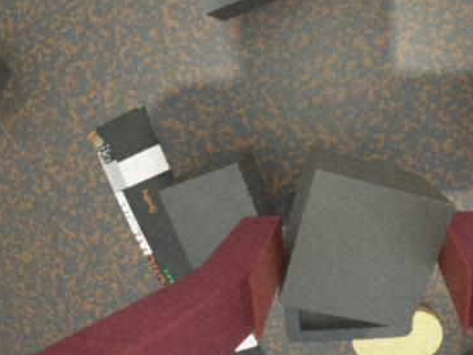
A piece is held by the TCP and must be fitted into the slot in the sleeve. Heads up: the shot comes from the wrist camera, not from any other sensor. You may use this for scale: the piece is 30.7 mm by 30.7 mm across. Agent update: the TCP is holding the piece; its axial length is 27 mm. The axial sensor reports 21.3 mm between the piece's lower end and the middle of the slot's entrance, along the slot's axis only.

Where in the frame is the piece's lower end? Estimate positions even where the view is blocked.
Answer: (350, 215)
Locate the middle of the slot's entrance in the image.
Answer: (347, 285)
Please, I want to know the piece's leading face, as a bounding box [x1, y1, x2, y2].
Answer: [279, 144, 421, 277]
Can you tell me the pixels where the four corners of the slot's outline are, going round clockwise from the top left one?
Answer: (291, 240), (398, 235), (398, 325), (300, 331)
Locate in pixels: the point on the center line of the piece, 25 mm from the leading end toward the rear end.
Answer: (365, 253)
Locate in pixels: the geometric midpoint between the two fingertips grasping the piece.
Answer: (360, 239)
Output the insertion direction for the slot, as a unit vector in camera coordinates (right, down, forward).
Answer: [-0.02, -0.26, 0.96]
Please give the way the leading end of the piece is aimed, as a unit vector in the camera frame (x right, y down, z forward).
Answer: [-0.11, -0.26, 0.96]
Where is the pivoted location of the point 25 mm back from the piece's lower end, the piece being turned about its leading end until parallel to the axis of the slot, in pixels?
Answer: (354, 253)
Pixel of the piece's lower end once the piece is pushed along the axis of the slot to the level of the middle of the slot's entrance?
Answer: (347, 192)
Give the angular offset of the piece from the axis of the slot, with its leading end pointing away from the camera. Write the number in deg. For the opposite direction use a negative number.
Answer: -1
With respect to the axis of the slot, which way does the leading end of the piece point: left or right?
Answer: Left
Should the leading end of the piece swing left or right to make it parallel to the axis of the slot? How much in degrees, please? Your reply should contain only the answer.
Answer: Right, 5°
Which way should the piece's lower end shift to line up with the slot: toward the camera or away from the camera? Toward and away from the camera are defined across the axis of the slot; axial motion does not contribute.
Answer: Away
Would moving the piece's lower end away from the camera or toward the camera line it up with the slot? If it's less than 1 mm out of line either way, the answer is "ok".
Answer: Away
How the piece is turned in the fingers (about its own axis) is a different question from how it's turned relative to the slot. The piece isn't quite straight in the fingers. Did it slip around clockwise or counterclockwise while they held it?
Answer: It slipped around clockwise, 19 degrees.
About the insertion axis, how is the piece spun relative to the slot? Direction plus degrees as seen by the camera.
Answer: CW 19°
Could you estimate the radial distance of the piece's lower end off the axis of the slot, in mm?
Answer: 32.0 mm
